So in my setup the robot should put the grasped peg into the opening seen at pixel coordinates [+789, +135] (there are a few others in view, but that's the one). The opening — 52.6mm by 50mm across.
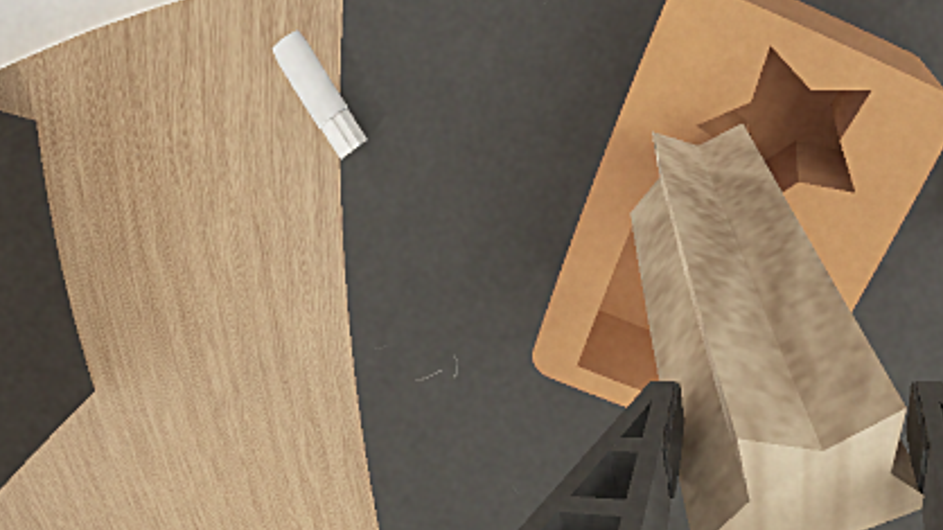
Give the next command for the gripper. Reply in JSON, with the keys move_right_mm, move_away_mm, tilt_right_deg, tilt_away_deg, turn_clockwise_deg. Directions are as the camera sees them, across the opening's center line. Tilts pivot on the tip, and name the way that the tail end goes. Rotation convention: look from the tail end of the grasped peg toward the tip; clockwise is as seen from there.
{"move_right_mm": 24.8, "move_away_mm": -14.7, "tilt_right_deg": -13, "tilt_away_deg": -2, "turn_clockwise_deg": 25}
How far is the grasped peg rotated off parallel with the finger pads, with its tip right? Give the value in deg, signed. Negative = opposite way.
-15.0
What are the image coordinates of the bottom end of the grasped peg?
[700, 184]
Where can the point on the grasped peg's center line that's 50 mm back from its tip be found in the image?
[732, 272]
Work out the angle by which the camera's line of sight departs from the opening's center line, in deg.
18.3°
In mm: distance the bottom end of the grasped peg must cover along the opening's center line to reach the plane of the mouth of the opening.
8 mm
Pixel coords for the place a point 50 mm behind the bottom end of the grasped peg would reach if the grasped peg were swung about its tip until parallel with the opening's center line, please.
[682, 264]
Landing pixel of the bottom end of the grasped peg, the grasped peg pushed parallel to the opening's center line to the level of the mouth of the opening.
[702, 174]
